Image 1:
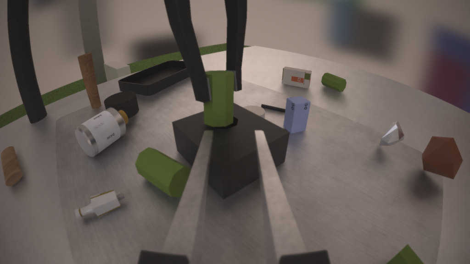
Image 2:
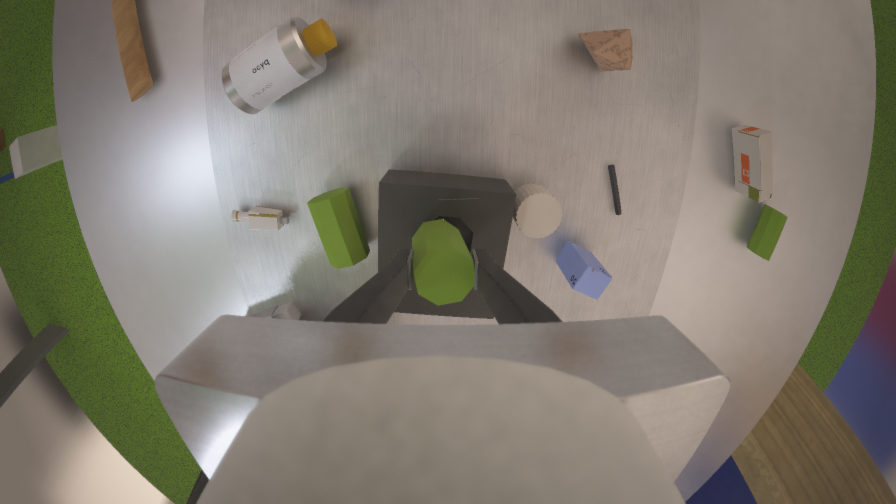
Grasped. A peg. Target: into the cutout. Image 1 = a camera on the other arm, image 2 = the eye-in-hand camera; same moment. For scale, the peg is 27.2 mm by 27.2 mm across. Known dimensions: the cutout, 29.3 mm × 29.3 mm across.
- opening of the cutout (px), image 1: (222, 121)
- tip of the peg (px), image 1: (218, 121)
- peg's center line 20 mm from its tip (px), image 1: (218, 101)
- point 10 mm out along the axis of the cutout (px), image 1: (222, 112)
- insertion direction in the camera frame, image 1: [0.00, 0.85, 0.53]
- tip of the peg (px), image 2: (436, 242)
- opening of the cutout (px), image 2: (447, 240)
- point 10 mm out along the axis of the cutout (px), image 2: (447, 247)
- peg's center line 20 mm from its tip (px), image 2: (439, 255)
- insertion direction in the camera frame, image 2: [-0.01, -0.43, 0.90]
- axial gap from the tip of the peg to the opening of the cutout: 2.7 mm
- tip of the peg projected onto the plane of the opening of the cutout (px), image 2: (436, 240)
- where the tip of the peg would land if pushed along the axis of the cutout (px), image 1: (218, 123)
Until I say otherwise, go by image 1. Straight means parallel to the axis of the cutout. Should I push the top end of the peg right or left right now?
Left
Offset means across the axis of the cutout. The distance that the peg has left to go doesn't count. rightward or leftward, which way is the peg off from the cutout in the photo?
leftward
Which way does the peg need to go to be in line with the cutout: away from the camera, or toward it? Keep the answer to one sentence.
It needs to go away from the camera.
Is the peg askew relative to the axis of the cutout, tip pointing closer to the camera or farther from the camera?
closer
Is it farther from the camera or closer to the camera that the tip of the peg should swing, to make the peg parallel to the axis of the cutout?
farther
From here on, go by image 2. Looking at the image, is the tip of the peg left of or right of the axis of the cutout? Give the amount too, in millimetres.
6.0 mm left
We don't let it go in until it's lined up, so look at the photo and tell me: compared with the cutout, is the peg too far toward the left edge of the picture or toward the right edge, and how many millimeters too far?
Toward the left edge, 6.0 mm
